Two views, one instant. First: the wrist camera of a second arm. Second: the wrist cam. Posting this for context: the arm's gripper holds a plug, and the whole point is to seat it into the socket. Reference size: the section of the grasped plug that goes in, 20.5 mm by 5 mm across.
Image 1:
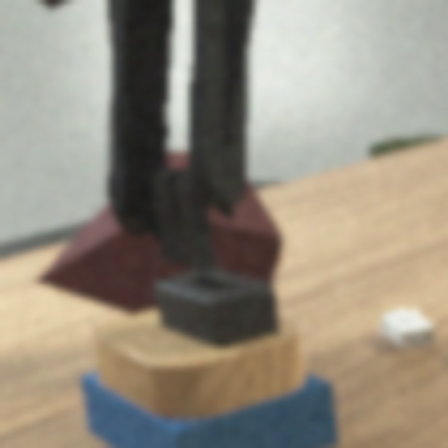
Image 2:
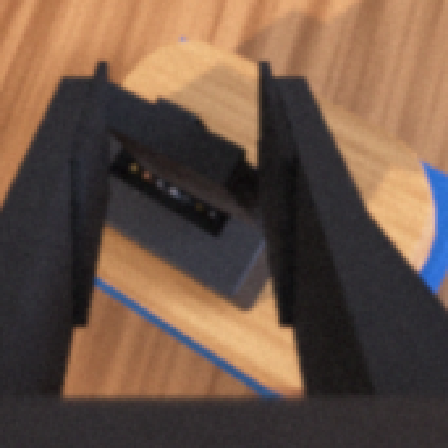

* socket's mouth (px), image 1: x=212, y=283
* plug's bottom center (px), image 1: x=187, y=263
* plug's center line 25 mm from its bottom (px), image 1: x=177, y=171
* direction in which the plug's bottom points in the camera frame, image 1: [0.12, 0.96, 0.24]
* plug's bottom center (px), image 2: x=211, y=185
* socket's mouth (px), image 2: x=170, y=188
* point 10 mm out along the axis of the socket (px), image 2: x=152, y=169
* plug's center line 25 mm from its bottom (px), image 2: x=162, y=130
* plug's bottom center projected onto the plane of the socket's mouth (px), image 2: x=218, y=194
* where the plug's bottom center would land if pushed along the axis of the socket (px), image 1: x=189, y=282

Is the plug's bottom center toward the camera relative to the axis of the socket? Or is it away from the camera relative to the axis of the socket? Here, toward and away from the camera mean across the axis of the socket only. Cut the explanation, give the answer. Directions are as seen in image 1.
away

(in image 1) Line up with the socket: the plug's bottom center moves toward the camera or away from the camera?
toward

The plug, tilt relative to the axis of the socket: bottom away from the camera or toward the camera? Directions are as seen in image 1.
away

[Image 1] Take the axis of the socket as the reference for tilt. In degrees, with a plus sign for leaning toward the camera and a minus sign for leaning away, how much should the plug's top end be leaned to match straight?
-2°

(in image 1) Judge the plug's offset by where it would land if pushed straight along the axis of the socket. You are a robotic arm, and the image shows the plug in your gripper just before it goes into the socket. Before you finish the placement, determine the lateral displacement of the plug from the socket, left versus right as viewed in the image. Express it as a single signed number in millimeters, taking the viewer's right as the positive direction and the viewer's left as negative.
-5.9 mm

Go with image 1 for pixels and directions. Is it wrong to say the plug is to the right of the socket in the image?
Yes

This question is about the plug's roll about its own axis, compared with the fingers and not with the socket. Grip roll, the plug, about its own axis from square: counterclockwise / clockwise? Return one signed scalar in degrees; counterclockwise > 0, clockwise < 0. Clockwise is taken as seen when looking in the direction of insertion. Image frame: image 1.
-31
